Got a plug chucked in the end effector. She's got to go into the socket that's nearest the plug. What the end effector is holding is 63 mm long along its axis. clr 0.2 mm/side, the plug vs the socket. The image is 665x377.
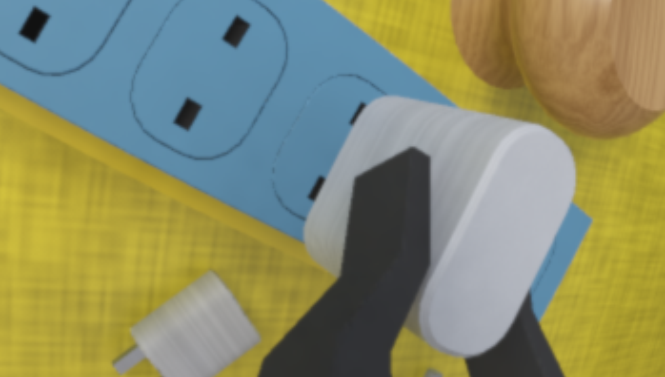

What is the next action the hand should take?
Swing the plug's back end 2° farther from the camera, pivoting on its tip. Roll it 3° clockwise, as seen from its back end. Shift the plug 4.6 mm up in the image and 3.9 mm farther from the camera. Then push it straight in.
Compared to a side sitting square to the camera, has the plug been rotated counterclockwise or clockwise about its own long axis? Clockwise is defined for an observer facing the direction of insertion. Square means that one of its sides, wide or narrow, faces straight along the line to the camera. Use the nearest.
Clockwise
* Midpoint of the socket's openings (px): x=340, y=152
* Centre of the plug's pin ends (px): x=337, y=171
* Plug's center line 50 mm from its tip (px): x=460, y=225
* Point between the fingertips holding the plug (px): x=441, y=196
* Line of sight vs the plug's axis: 29°
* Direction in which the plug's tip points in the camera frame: [-0.56, -0.25, 0.79]
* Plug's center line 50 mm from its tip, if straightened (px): x=467, y=229
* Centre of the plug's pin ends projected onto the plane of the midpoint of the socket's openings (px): x=321, y=164
